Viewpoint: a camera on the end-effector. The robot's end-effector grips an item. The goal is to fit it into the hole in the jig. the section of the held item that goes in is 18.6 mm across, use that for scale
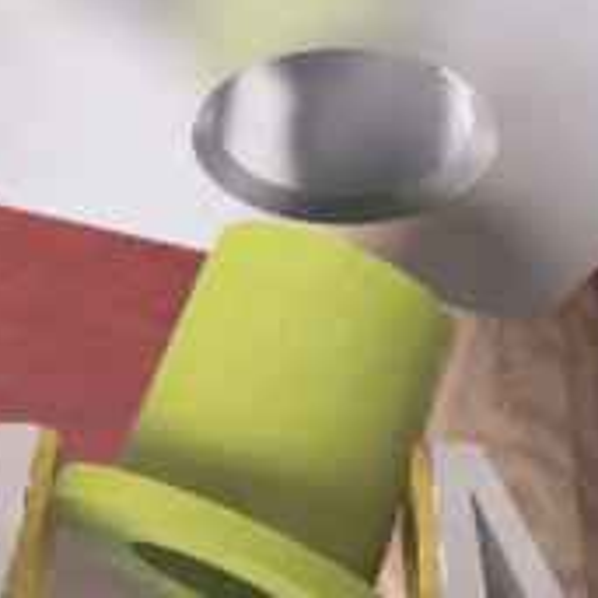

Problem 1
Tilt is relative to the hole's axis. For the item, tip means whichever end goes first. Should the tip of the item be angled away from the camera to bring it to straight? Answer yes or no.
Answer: yes

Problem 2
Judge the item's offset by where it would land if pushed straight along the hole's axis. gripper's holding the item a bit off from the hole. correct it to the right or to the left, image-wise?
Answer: to the right

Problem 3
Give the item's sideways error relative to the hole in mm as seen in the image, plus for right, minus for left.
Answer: -1 mm

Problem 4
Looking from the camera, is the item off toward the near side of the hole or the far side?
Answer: Far side

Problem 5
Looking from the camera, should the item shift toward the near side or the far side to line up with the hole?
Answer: Near side

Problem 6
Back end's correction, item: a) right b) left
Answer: a

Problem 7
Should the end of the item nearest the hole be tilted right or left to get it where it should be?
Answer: left

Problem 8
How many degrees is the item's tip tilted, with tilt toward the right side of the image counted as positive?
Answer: 20.3°
